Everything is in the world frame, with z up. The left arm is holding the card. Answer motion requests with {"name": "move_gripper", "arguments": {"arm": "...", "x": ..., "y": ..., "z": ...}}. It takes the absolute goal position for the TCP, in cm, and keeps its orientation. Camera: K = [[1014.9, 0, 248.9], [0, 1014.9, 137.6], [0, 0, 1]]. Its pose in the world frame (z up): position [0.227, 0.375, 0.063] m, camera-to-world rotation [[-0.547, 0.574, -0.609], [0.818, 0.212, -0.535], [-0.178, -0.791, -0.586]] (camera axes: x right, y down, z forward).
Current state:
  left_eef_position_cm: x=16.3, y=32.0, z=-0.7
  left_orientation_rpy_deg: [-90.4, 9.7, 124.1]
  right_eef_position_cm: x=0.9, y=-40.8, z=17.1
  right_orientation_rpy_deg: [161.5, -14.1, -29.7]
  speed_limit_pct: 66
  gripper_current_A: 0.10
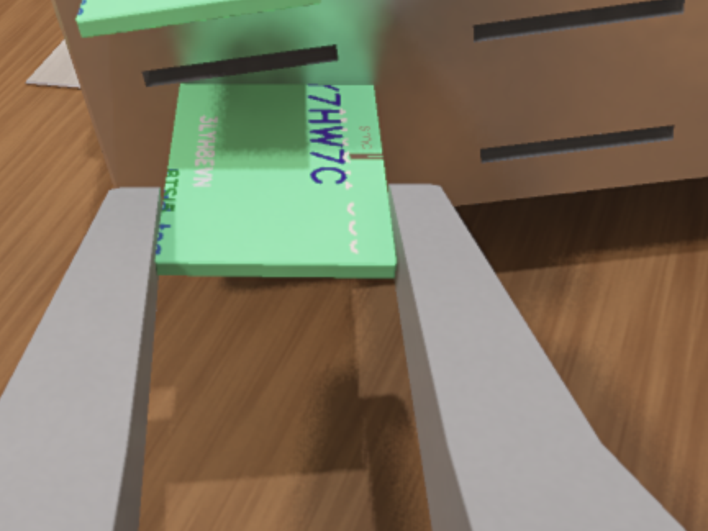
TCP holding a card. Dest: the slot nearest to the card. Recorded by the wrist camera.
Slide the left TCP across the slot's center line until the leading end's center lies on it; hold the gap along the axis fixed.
{"name": "move_gripper", "arguments": {"arm": "left", "x": 16.5, "y": 31.7, "z": -0.3}}
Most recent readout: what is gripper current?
0.10 A
